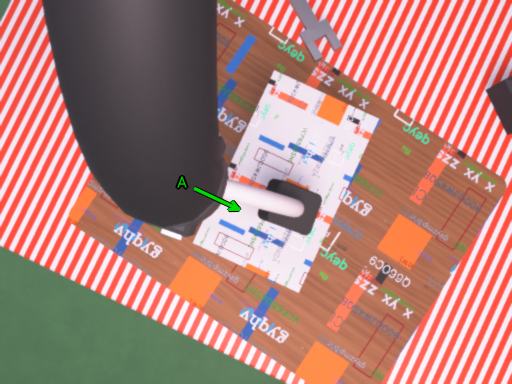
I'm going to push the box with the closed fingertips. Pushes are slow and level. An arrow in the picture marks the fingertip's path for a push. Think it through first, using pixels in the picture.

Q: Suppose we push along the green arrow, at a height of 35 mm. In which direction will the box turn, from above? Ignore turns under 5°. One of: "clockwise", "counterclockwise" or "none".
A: Center of mass: (284, 183)
Path: (195, 188) to (238, 209)
Looking along the push, its line passes 40 mm right of the center of mass.
Pushing on the right turns it counterclockwise.
Answer: counterclockwise
